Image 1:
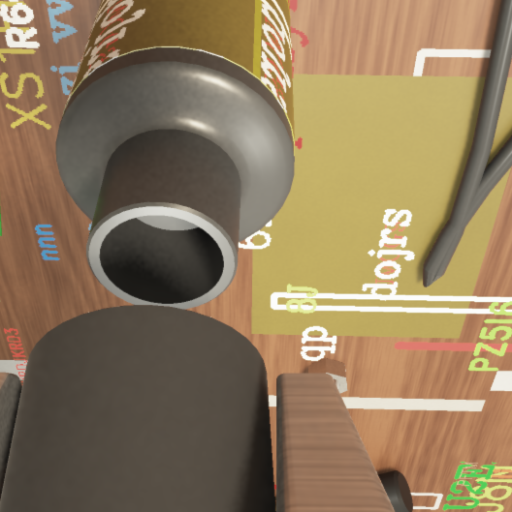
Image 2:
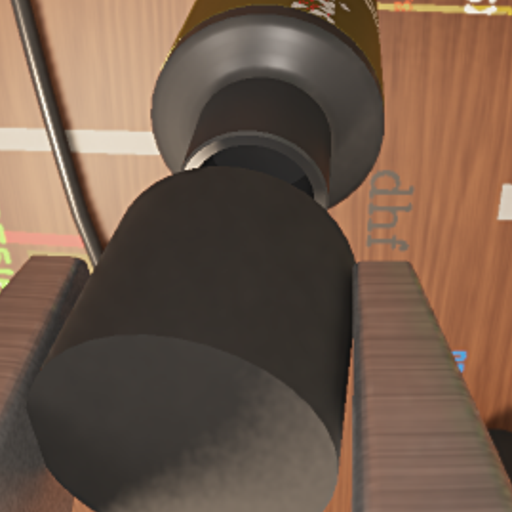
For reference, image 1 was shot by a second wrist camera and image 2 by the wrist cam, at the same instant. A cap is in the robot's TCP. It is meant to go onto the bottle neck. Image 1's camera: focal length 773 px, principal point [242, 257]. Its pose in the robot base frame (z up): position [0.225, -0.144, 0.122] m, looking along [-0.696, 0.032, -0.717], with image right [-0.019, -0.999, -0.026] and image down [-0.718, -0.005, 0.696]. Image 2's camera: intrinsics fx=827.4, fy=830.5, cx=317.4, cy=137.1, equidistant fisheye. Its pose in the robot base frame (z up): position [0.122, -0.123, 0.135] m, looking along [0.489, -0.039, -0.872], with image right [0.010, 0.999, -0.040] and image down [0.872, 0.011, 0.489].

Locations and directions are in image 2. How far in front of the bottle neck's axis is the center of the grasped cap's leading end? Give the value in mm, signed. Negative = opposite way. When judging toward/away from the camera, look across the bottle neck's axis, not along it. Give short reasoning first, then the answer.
Image 2: leading end at [233, 273], bottle neck at [251, 199]
Image 1: leading end at [148, 378], bottle neck at [161, 261]
Let g be the gap along the axis, d the offset away from image 2's camera, and s the offset to the right in image 2
s ≈ -0.3 mm
In image 2 it looks 6.7 mm out along the axis: 0.56 g + 0.83 d = 6.7
In image 1 it looks 10.8 mm out along the axis: 0.71 g - 0.71 d - 0.02 s = 10.8
Solving: g = 13.9 mm, d = -1.3 mm
Answer: 1.3
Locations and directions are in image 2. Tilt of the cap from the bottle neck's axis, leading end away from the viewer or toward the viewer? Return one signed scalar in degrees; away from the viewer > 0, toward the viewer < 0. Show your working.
Leading end at [233, 273]
20 mm back along its center line: [181, 441]
If it were straight, that would be at [200, 451]
The difference has a component of 5.5 px toward the viewer
At about 8.76 px/mm, that's 5.5 / 8.76 = 0.6 mm
Its rear end leans asin(0.6 / 20) = 2° that way, so its leading end points away from the viewer
Answer: 2
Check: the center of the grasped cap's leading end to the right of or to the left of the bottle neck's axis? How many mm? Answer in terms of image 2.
Left, 0.3 mm
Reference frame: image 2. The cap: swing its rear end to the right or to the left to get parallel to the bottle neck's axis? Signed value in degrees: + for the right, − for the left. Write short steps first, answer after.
Leading end at [233, 273]
20 mm back along its center line: [181, 441]
If it were straight, that would be at [200, 451]
The difference has a component of 19.5 px to the left
At about 14.45 px/mm, that's 19.5 / 14.45 = 1.3 mm
Its rear end leans asin(1.3 / 20) = 4° that way, so its leading end points to the right
Answer: 4
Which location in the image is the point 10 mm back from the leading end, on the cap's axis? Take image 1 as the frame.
[142, 478]
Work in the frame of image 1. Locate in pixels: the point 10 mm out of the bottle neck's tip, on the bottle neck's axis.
[151, 336]
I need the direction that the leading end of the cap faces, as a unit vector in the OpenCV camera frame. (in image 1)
[-0.03, -0.73, 0.69]
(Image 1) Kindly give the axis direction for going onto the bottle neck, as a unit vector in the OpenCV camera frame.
[0.03, -0.70, 0.72]
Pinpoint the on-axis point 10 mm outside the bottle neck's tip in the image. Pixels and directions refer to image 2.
[240, 259]
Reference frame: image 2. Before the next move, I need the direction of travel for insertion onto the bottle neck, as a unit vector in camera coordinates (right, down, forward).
[0.04, -0.49, 0.87]
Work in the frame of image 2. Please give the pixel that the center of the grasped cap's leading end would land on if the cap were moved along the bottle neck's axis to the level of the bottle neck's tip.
[250, 188]
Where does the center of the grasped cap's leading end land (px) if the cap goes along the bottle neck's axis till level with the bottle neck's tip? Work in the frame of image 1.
[163, 271]
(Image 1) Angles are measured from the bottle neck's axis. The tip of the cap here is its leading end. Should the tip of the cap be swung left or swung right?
It should be swung right.
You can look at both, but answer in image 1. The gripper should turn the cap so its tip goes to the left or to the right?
So the tip goes to the right.
